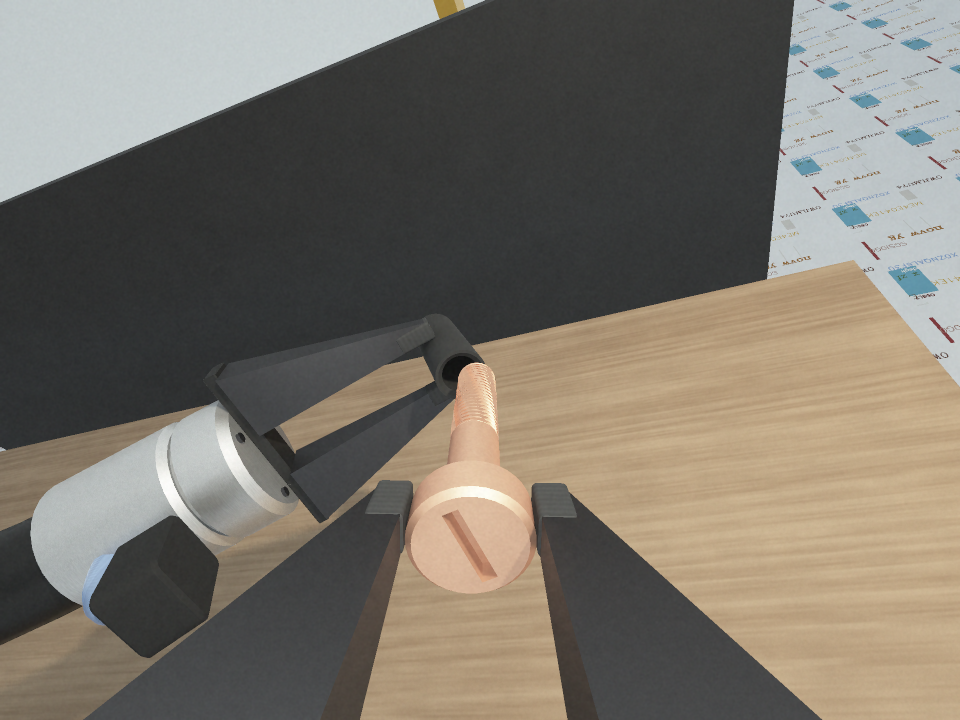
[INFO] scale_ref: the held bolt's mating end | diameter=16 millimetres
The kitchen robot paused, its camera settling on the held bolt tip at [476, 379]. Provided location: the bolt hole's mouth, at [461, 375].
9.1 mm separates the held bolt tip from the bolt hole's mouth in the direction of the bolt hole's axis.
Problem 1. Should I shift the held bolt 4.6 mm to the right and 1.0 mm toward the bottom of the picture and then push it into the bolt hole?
No. That move goes the wrong way. Swing the held bolt's tail end 15 degrees to the right, pivoting on its tip. Shift the held bolt 4.6 mm to the left and 1.0 mm toward the bottom of the picture. Then guide it straight in.
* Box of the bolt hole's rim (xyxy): [442, 357, 479, 392]
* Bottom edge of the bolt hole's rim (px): [461, 392]
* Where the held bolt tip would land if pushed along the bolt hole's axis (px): [471, 371]
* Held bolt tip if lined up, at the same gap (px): [466, 382]
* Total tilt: 15 degrees
